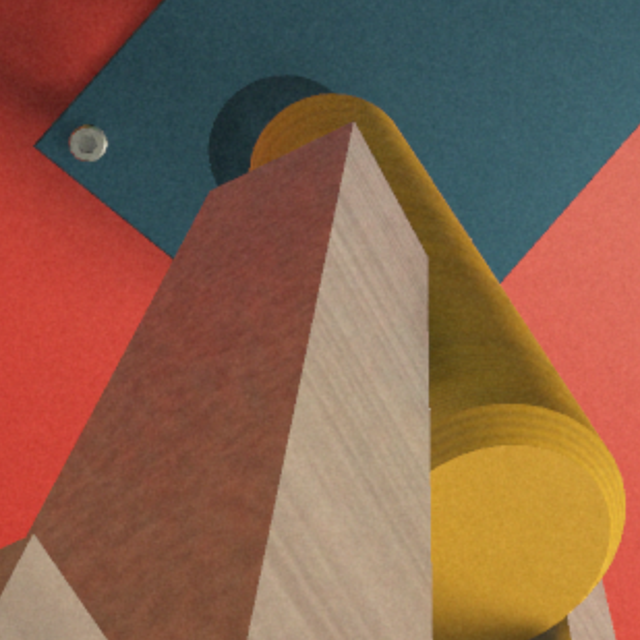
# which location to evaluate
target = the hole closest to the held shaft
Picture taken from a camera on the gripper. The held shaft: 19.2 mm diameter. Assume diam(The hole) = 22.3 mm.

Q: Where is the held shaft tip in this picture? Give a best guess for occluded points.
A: (327, 164)
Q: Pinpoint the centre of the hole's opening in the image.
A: (285, 150)
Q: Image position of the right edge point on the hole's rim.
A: (360, 149)
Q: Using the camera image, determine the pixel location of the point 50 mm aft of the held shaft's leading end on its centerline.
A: (418, 377)
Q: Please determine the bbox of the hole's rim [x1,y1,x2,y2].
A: [208, 75, 360, 225]
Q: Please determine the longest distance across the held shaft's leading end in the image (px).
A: 128 px
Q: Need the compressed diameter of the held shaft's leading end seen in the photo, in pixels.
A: 118 px
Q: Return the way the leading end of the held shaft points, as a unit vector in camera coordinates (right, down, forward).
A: [-0.20, -0.31, 0.93]
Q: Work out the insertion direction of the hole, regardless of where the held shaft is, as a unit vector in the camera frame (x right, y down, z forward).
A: [-0.16, -0.12, 0.98]
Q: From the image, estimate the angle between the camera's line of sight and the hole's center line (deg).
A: 9.1°
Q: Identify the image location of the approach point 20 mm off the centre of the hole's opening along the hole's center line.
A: (295, 173)
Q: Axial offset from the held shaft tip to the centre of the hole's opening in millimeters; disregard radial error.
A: Can't tell exactly from nearly end-on: probably 16 to 34 mm. A look from the side would settle it.
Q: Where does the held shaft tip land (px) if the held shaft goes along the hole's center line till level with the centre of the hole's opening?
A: (308, 134)
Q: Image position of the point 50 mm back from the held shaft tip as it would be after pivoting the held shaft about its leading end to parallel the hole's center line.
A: (391, 265)
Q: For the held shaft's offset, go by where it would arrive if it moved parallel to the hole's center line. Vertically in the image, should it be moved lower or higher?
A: Lower
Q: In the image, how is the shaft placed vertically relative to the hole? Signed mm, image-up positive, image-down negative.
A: +2.3 mm
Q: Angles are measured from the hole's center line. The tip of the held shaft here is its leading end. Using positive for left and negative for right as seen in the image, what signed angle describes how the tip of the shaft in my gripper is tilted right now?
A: 2.7°
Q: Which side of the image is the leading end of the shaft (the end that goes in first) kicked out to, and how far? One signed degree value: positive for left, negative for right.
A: 2.7°
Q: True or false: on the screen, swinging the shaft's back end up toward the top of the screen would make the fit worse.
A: False
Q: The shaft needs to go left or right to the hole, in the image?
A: Left
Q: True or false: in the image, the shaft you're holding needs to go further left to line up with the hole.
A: True
